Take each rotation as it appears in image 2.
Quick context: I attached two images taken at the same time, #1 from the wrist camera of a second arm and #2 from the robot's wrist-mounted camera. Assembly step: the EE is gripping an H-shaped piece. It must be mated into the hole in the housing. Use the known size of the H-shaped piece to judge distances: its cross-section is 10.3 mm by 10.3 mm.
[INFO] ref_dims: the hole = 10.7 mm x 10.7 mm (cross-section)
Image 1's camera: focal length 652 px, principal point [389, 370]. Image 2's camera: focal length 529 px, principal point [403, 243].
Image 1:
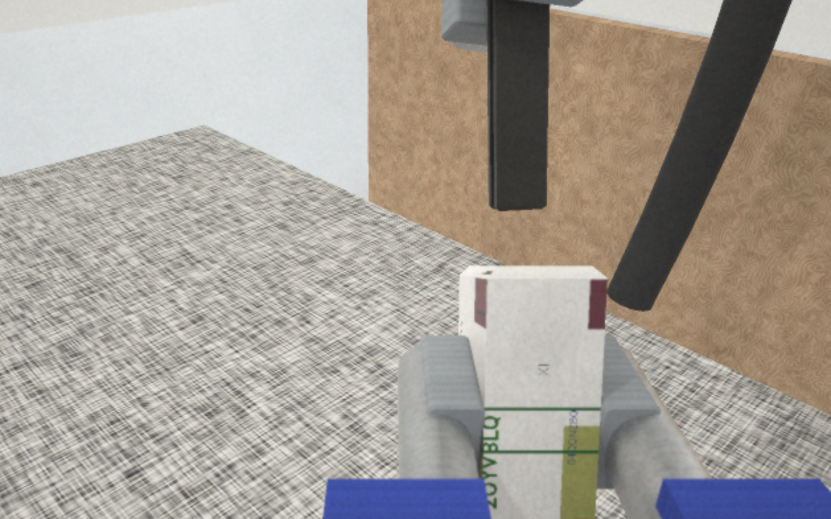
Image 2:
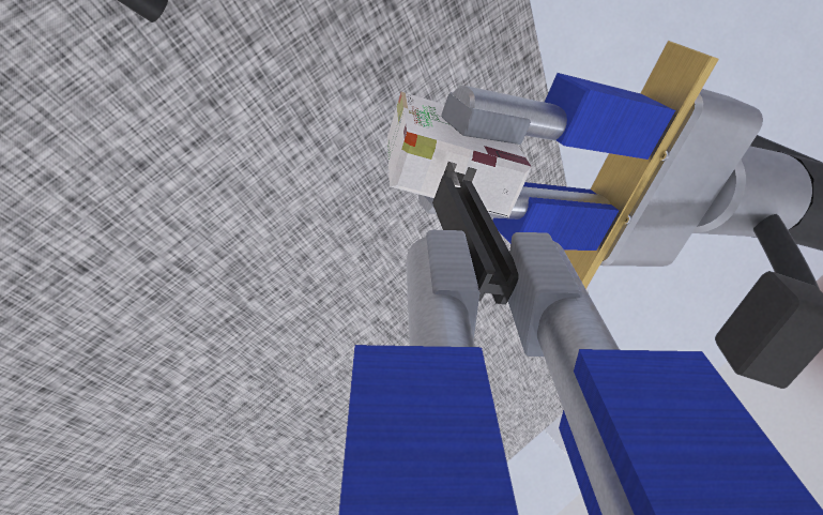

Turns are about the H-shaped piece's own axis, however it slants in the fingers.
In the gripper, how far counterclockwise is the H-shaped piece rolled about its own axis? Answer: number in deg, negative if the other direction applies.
-14.4
